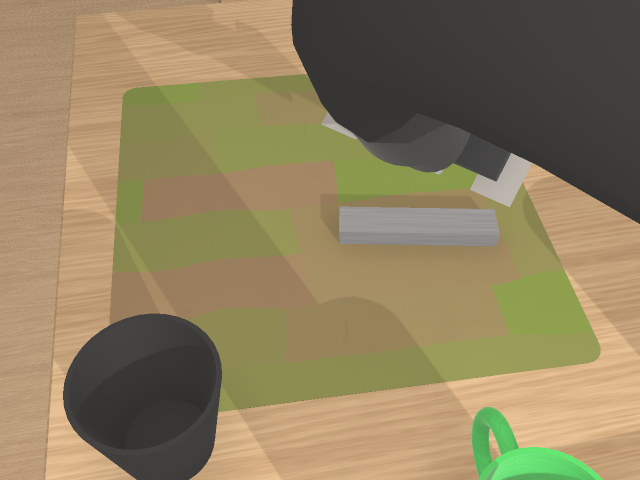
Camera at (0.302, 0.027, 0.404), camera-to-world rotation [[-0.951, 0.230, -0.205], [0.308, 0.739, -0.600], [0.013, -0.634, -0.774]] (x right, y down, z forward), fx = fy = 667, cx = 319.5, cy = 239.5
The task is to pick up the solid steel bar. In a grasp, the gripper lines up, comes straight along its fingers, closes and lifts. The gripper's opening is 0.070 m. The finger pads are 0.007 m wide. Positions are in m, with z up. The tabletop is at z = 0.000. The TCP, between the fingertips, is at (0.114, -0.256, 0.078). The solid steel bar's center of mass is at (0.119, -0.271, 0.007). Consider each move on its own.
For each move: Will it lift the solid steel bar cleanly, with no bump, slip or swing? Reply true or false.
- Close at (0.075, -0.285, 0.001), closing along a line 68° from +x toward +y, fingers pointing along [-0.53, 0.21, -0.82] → false
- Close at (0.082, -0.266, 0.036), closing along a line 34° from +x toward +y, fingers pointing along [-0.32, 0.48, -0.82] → false
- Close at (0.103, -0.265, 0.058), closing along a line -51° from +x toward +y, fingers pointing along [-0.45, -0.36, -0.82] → false
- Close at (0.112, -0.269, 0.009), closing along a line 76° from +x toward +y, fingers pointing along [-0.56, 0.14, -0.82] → true
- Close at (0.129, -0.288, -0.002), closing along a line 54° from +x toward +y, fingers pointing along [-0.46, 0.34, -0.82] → false
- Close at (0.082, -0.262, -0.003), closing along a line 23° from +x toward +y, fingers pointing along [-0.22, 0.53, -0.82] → false
